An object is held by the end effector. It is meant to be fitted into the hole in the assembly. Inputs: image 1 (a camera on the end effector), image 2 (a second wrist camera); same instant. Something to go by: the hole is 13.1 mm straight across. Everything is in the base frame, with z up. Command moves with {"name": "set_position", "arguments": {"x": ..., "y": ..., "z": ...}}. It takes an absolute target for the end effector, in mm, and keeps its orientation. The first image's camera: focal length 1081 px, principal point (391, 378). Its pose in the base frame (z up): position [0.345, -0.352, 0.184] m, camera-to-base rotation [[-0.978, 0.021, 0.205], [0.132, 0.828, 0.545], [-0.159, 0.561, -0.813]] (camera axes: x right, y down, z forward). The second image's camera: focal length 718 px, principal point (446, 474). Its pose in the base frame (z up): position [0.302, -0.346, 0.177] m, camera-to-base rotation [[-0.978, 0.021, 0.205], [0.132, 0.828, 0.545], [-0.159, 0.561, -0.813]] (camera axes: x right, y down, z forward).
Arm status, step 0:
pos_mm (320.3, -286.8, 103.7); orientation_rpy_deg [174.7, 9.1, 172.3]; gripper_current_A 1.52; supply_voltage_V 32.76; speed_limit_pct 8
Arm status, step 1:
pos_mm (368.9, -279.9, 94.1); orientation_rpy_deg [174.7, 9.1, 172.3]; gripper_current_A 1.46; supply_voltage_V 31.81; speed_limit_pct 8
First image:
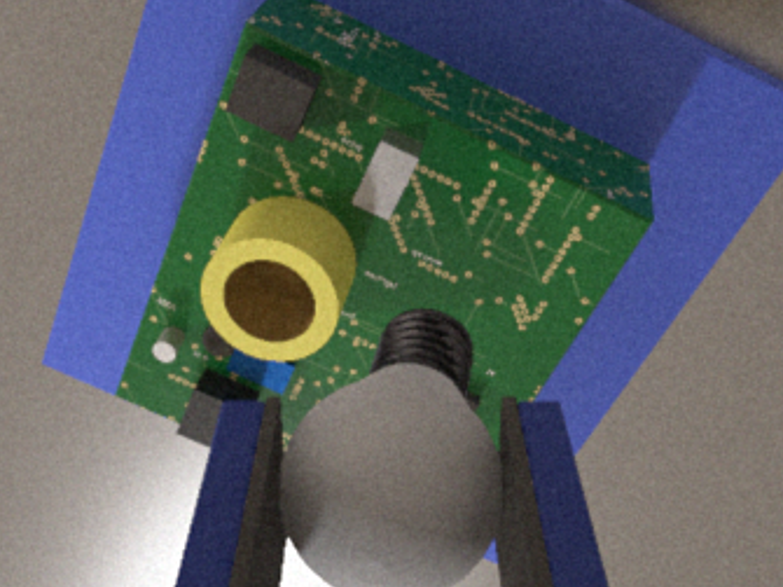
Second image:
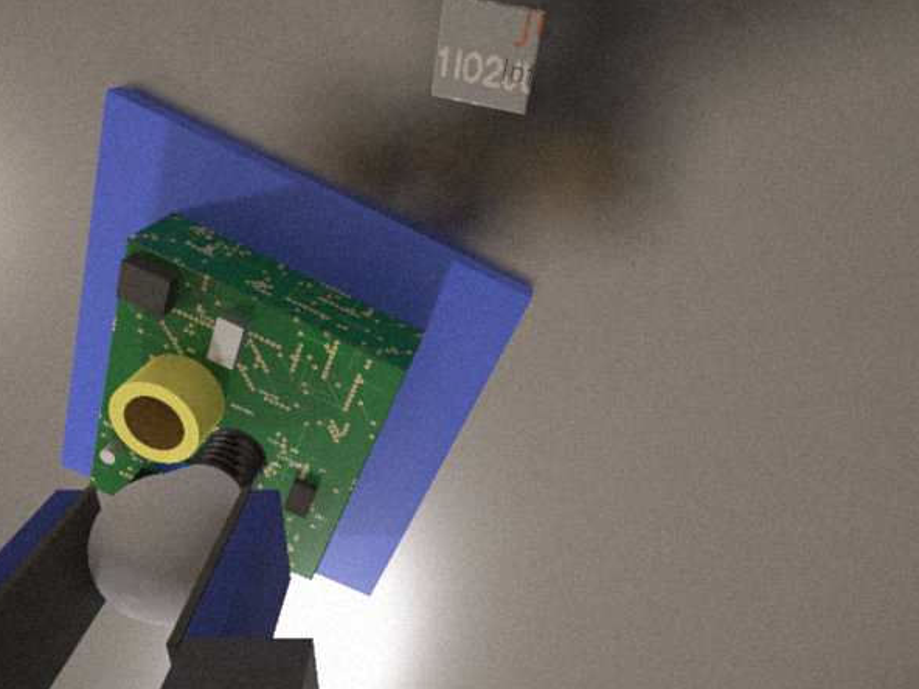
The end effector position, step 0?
(320.3, -286.8, 103.7)
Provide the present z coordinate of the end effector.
94.1
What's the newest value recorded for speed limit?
8%
